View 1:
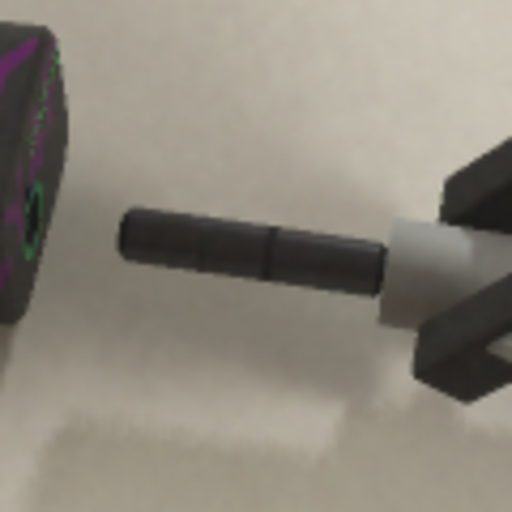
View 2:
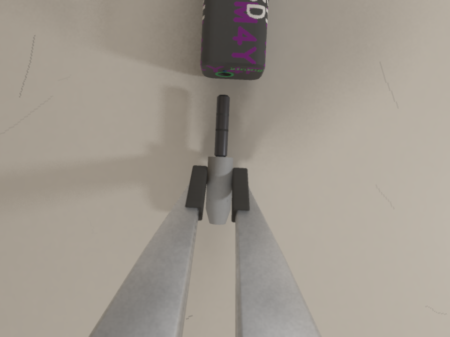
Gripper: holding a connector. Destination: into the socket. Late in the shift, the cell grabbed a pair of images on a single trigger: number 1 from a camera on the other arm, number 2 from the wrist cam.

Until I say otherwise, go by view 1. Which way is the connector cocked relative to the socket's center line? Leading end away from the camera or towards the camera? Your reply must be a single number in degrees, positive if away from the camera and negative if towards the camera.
0
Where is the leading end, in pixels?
(121, 232)
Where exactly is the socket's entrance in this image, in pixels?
(33, 221)
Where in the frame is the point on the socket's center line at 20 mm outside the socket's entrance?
(207, 244)
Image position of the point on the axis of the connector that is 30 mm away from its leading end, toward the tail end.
(386, 271)
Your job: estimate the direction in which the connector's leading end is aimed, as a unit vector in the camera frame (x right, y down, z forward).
[-0.98, -0.16, 0.08]
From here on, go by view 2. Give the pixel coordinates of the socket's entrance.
(224, 74)
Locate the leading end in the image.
(223, 95)
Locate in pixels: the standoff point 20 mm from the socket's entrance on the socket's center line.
(222, 115)
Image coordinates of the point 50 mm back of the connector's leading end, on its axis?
(218, 198)
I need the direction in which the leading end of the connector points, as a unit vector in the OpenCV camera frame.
[0.05, -1.00, -0.02]
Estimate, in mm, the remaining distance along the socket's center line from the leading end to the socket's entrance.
10.2 mm
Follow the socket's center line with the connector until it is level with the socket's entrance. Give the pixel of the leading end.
(224, 74)
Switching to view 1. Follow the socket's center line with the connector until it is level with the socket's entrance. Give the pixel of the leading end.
(33, 221)
